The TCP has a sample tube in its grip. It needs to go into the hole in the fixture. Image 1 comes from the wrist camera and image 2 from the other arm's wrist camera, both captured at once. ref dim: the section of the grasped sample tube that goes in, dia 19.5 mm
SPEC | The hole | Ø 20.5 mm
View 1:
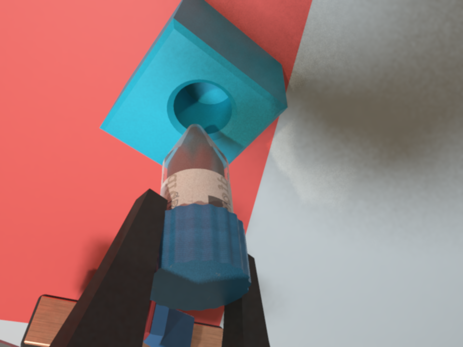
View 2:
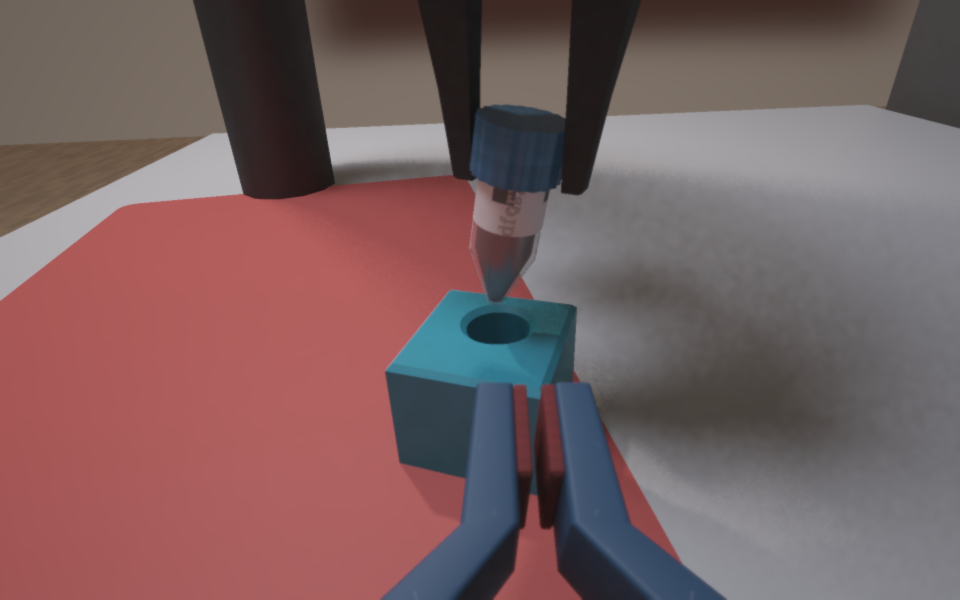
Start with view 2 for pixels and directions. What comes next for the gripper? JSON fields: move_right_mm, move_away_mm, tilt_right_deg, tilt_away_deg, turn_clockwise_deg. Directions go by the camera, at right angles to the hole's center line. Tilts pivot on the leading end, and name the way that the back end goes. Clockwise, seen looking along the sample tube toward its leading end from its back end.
{"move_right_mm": 0.8, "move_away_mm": 1.7, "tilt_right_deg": -9, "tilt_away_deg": 5, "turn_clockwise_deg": 0}
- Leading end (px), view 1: x=195, y=129
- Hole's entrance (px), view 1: x=202, y=112
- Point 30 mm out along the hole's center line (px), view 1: x=190, y=165
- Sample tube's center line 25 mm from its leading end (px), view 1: x=196, y=186
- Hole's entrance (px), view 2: x=498, y=323
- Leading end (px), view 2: x=494, y=300
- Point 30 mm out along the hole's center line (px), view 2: x=495, y=235
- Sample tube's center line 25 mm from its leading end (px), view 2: x=506, y=227
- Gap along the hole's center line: 9.2 mm
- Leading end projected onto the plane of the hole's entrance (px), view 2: x=495, y=326
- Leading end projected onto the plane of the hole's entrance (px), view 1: x=198, y=115
